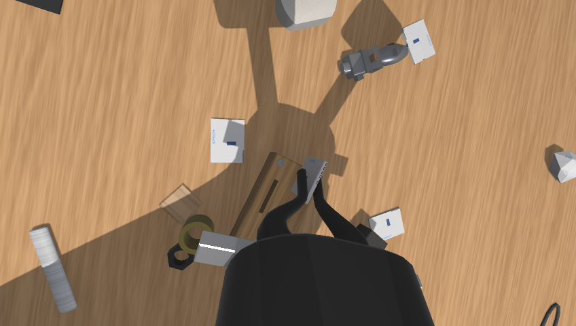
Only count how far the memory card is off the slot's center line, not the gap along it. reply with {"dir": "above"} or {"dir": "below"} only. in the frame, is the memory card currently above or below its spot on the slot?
{"dir": "above"}
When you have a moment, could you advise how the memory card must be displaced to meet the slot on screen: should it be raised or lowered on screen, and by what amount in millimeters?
Lowered, 16.8 mm
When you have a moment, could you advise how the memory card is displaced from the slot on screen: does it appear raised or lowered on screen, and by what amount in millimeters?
Raised, 16.8 mm
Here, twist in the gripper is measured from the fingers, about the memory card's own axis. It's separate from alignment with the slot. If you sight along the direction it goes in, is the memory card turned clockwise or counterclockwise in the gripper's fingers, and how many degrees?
Clockwise, 9 degrees
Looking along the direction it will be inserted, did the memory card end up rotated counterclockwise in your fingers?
No
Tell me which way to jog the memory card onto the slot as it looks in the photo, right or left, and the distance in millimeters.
Left, 17.9 millimeters
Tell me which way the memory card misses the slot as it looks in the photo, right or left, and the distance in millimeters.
Right, 17.9 millimeters
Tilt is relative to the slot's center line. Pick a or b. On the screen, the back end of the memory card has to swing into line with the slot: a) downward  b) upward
b
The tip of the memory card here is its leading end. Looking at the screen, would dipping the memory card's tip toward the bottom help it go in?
Yes
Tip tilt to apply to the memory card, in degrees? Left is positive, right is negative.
+2°
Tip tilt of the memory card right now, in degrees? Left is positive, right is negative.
-2°
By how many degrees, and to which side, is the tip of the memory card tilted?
2° to the right
